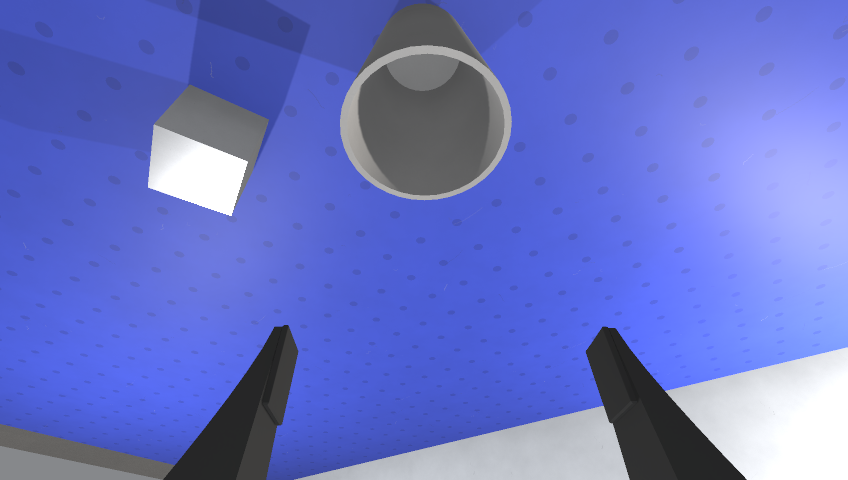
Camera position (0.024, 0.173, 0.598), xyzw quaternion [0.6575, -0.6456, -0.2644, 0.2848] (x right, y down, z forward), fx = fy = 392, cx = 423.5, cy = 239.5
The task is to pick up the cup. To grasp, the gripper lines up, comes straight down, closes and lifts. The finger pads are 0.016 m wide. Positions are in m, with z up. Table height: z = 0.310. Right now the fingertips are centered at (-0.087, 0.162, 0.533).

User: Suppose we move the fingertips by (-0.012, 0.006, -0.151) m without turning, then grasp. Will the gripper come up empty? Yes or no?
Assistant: No

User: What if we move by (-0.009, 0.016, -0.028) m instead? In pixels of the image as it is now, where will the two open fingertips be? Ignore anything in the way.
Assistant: (271, 285) and (521, 287)

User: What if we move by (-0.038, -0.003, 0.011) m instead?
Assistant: (317, 419) and (576, 417)
